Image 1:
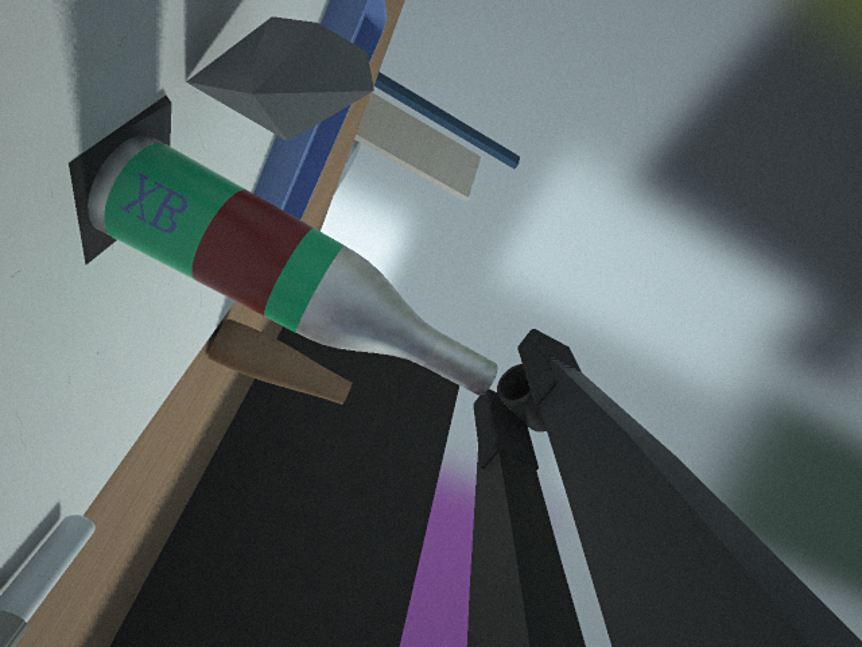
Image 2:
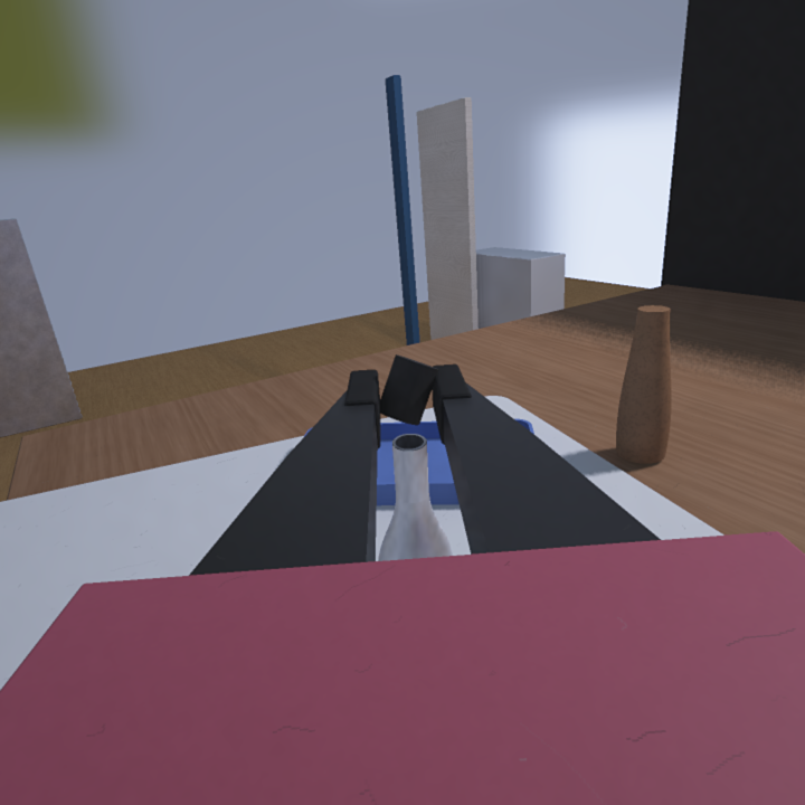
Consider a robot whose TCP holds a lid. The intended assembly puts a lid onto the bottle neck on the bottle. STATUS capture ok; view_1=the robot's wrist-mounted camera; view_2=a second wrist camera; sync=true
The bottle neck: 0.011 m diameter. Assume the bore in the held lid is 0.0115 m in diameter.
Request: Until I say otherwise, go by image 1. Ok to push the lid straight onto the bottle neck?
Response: No. Tilt the lid's rear end 12.0° up in the image and 26.4° toward the camera, pivoting on its leading end. Shift the lid 3 mm down in the image and 1 mm away from the camera. Then slide it straight on.
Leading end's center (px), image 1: [516, 383]
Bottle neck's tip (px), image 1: [487, 379]
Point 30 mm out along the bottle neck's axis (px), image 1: [569, 423]
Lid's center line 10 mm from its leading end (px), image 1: [532, 399]
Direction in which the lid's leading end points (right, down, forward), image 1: [-0.59, -0.58, -0.57]
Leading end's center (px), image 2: [398, 417]
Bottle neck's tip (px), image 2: [409, 441]
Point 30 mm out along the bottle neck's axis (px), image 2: [404, 352]
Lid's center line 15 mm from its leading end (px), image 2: [413, 371]
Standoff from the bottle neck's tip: 8 mm
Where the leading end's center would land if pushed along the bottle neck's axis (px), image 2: [399, 441]
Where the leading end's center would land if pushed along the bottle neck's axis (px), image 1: [493, 370]
